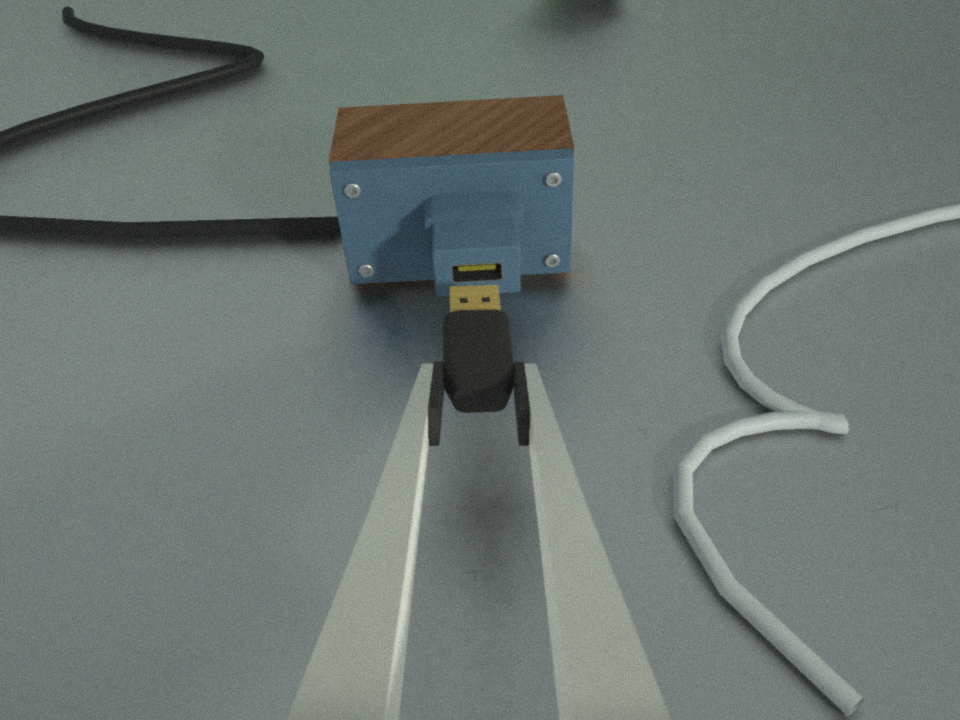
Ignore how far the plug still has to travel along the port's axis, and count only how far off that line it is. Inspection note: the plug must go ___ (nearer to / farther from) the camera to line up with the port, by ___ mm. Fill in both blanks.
Farther from, 4.0 mm
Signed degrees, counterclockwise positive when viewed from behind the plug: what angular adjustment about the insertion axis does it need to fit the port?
+3
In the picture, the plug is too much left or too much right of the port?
Too much left
